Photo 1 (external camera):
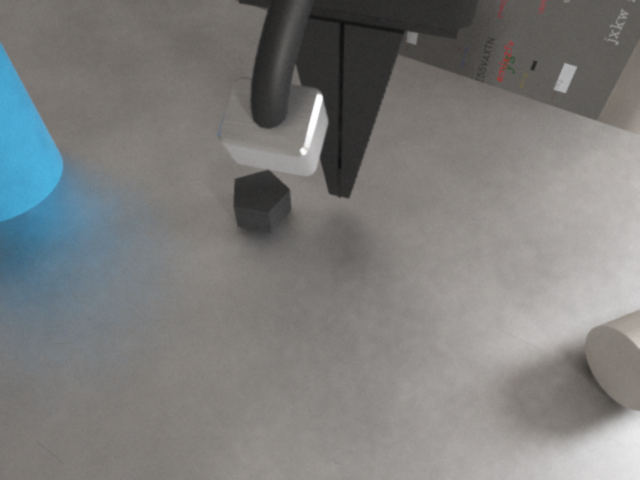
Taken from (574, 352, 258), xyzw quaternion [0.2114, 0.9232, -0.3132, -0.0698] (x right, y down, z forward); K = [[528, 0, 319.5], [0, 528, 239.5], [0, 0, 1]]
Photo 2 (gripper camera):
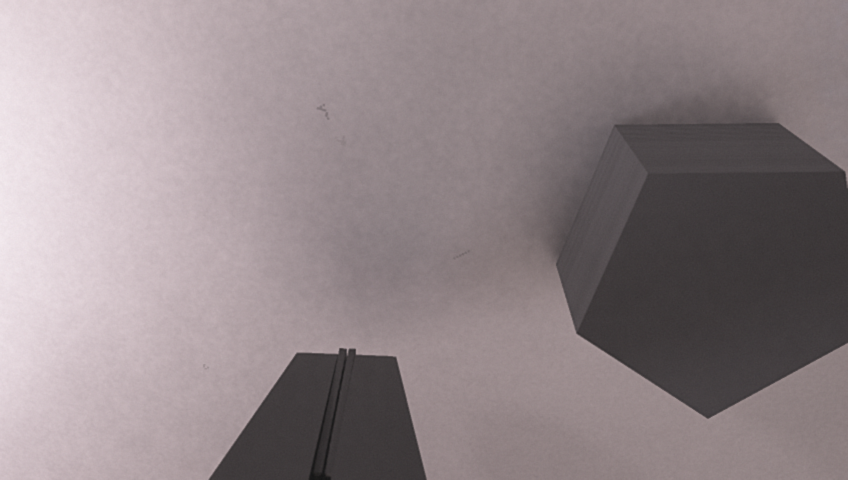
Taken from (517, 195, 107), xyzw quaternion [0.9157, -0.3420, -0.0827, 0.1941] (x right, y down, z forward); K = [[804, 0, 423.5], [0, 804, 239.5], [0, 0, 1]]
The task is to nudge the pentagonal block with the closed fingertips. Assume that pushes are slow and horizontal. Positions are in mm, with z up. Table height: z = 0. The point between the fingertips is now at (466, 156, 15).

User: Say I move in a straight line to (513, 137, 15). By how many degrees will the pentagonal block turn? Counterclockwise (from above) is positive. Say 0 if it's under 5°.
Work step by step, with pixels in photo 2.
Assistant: The push goes from (348, 380) to (715, 272).
In photo 2, it goes mostly right.
The center of mass is at (703, 256). Projected to the push's height, it's at (714, 272).
The push's line passes through the center of mass.
Pushing right, through the center of mass, slides it with almost no turn.
Answer: 0

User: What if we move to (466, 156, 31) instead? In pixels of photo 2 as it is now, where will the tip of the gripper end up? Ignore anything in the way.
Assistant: (332, 458)

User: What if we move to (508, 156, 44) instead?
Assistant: (657, 307)
